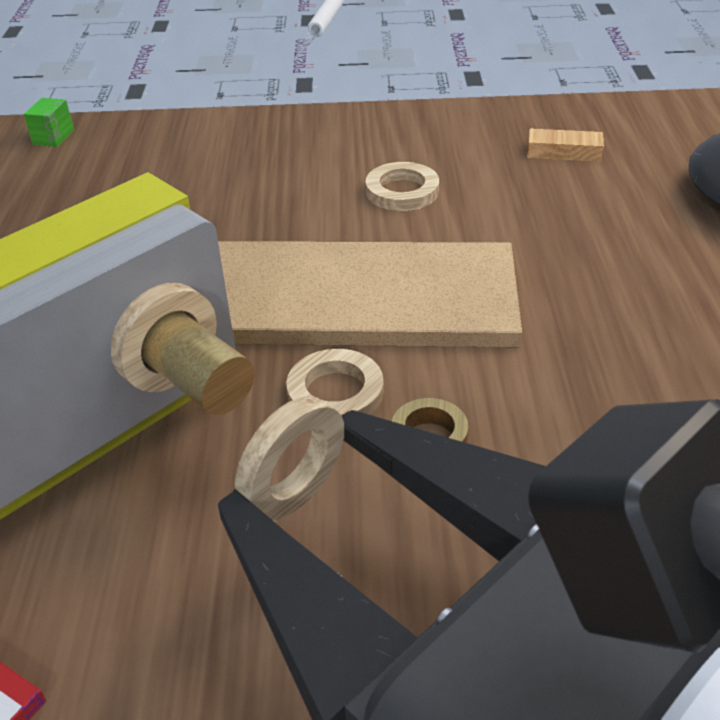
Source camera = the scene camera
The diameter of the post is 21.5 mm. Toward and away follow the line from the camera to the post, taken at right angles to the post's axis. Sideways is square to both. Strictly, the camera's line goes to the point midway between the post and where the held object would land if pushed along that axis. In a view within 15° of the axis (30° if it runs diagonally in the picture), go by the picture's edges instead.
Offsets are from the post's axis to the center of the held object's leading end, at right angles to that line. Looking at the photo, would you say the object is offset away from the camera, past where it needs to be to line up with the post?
No
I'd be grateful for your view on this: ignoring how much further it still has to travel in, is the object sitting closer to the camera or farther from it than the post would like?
closer
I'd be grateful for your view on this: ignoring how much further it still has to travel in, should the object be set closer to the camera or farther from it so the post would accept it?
farther
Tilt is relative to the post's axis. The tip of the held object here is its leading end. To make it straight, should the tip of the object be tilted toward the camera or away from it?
The tip should be tilted 3° away from the camera.
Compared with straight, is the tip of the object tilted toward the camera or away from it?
The tip is tilted 3° toward the camera.
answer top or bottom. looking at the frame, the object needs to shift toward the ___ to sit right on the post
top
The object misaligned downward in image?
Yes
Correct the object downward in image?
No
